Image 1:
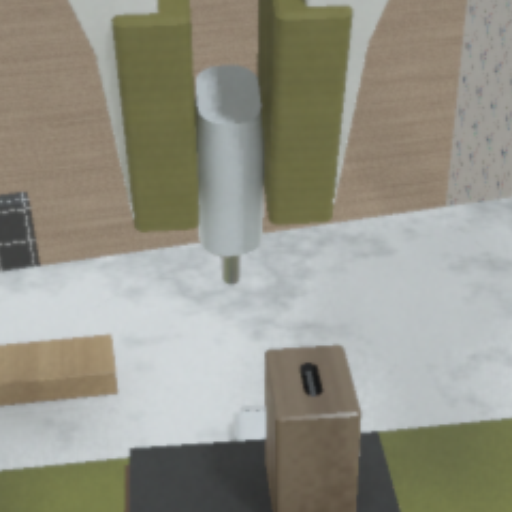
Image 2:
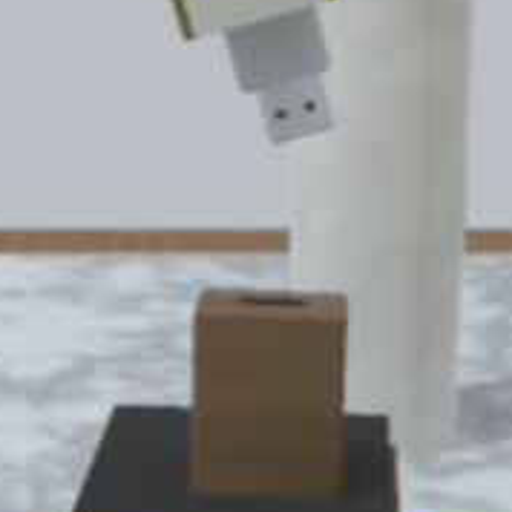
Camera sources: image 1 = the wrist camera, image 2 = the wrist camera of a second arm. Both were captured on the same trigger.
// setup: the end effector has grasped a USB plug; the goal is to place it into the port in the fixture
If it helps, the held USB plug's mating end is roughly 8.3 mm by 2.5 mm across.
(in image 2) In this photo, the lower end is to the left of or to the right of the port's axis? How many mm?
3 mm right

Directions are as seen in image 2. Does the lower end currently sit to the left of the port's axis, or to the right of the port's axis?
right

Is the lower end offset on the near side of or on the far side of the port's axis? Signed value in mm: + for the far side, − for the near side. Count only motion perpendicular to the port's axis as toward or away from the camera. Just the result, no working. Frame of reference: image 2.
11

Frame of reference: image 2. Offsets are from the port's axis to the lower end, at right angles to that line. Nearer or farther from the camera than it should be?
farther

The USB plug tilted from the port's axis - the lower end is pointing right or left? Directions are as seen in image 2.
right

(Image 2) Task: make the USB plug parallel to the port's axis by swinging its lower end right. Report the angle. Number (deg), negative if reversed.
-18.0

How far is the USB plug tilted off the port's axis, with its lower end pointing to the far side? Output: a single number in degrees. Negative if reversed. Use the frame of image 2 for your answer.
-0.2
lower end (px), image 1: (229, 263)
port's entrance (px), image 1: (311, 379)
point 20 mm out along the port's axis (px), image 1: (313, 256)
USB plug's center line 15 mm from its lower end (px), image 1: (228, 179)
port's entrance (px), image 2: (272, 301)
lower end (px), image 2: (303, 134)
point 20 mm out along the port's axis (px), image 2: (277, 134)
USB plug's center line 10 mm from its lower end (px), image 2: (280, 55)
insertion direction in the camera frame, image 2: [-0.03, 0.95, 0.32]
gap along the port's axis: 18 mm
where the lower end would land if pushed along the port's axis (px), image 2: (298, 281)
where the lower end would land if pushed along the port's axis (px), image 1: (234, 373)
